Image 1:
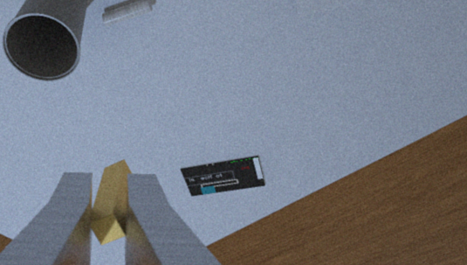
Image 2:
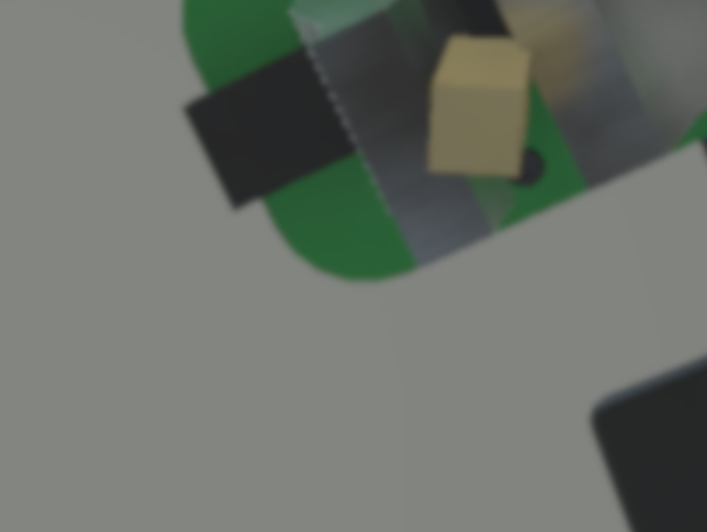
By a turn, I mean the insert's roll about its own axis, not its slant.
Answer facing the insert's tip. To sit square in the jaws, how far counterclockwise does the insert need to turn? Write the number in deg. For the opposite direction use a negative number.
+29
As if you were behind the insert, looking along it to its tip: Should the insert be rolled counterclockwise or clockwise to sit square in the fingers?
Clockwise
